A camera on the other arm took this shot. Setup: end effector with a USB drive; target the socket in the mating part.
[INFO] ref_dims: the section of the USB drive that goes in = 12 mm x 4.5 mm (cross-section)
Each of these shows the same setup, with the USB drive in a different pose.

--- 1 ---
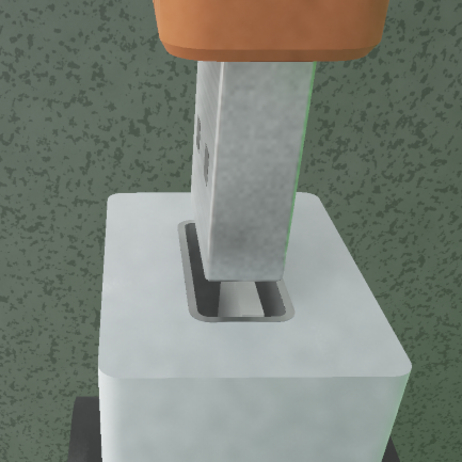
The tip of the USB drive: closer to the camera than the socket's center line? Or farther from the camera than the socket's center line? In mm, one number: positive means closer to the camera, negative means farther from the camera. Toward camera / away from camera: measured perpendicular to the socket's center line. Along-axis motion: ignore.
0
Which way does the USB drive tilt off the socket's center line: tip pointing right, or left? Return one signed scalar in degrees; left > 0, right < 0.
0
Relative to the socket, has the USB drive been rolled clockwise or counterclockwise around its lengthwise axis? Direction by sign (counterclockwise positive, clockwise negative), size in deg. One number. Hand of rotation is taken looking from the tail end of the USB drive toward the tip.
0
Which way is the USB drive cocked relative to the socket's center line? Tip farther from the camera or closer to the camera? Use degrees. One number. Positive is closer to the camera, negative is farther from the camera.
0
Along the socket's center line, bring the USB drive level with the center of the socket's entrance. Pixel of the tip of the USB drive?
(229, 262)
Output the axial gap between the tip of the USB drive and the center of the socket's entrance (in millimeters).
2

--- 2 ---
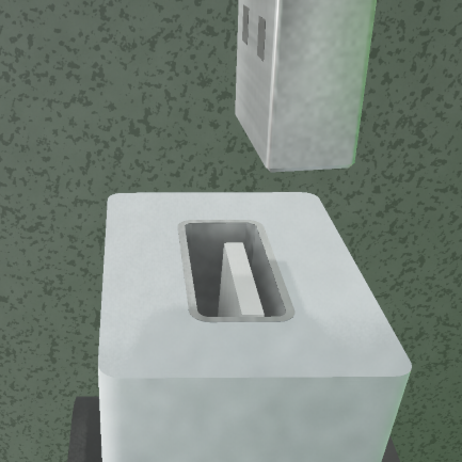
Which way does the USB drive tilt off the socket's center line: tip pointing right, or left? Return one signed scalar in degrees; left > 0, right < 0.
-4
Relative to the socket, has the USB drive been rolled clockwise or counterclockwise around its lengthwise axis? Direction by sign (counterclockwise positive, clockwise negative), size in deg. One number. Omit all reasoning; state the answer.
0
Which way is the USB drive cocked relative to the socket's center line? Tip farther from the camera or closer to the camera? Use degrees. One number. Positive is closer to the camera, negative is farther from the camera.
+3
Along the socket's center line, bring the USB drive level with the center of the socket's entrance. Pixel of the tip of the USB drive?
(269, 266)
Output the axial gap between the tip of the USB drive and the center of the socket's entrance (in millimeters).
8

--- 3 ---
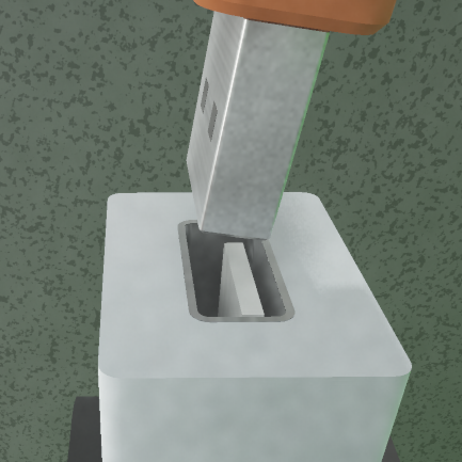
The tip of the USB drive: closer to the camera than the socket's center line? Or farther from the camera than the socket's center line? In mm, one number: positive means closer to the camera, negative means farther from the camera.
-4
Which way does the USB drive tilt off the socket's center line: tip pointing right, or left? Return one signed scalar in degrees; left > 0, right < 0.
+8
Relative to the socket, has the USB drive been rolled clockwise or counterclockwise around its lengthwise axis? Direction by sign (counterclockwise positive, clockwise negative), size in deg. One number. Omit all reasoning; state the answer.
0
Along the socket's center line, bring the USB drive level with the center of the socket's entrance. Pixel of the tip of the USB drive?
(220, 235)
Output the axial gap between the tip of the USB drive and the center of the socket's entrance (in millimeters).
3

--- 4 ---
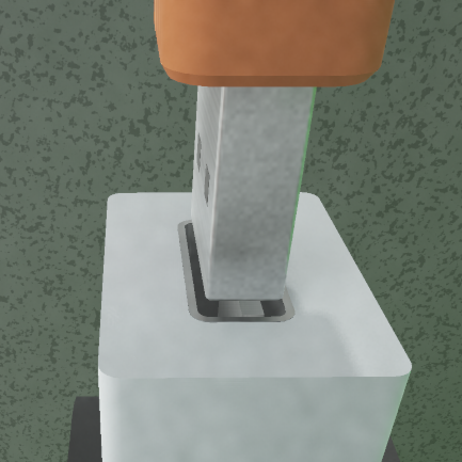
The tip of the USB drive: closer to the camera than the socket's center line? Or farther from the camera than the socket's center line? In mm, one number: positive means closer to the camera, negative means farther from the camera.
0
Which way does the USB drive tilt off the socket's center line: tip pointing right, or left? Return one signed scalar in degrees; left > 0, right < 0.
0
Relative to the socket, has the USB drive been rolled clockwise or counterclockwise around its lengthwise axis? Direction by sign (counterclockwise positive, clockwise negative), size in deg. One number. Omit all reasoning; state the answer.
0
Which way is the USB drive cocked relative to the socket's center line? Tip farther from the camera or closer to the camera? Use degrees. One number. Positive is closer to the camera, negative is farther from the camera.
0
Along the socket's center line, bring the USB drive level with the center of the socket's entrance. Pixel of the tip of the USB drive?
(230, 266)
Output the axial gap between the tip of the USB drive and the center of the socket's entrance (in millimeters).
1

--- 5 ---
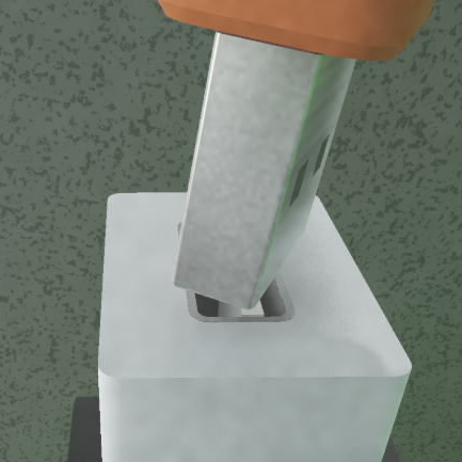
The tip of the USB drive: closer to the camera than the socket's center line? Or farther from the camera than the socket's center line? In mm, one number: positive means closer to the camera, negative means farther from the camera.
+5
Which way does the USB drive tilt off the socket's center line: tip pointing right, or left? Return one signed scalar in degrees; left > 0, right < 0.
+7
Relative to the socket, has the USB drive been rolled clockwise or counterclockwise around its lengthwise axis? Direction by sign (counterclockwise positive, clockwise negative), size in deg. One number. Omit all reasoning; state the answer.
-25
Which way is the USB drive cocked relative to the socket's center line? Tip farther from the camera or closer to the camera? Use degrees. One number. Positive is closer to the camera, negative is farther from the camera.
+2
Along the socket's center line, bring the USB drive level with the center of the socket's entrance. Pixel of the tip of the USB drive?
(238, 303)
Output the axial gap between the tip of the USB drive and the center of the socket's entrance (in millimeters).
3

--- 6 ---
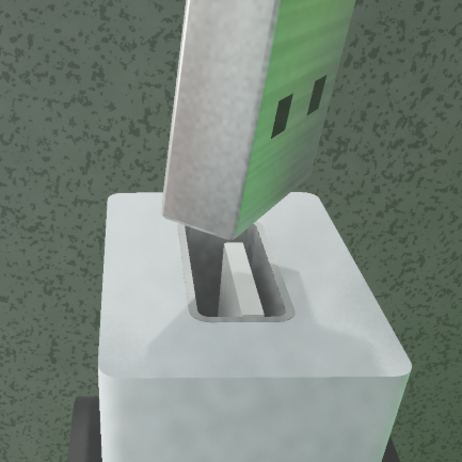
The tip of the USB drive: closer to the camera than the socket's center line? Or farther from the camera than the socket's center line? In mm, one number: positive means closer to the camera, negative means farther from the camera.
+1
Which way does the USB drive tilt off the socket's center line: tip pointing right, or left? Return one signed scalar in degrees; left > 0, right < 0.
+5
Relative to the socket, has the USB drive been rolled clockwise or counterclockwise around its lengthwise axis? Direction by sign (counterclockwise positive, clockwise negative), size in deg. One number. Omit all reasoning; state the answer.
-32
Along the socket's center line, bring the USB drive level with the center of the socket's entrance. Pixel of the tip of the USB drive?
(232, 276)
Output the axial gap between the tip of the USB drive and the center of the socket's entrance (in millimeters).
5

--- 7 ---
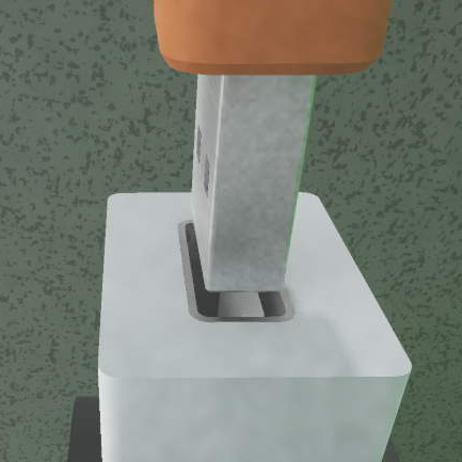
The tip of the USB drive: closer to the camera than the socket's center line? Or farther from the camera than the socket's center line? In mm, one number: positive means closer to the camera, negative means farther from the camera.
0
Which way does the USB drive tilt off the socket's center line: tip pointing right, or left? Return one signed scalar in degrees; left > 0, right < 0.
0
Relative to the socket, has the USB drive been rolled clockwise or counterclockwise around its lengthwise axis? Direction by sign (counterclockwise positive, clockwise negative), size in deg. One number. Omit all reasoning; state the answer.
0
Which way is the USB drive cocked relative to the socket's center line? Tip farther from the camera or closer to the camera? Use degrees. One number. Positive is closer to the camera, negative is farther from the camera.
0
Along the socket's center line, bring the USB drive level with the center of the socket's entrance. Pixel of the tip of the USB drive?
(230, 265)
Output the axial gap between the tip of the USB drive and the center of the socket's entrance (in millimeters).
1

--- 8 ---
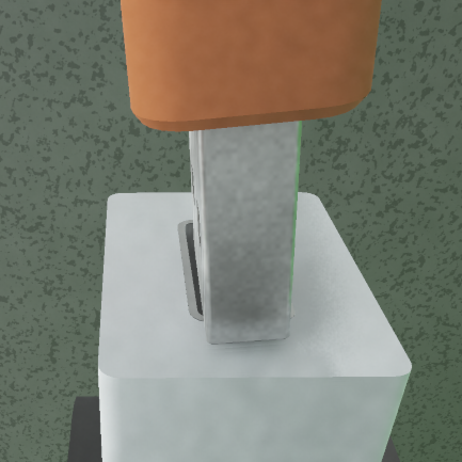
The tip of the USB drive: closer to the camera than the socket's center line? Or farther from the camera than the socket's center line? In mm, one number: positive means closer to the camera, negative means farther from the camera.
+4
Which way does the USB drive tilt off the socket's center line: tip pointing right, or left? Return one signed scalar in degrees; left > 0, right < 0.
-5
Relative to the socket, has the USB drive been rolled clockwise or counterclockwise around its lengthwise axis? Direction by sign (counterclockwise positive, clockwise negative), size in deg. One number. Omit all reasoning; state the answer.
-1
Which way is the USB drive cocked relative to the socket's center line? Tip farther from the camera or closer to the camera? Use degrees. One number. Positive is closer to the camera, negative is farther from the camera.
-1
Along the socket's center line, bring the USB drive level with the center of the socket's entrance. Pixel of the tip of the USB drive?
(235, 293)
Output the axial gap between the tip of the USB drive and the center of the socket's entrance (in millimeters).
0
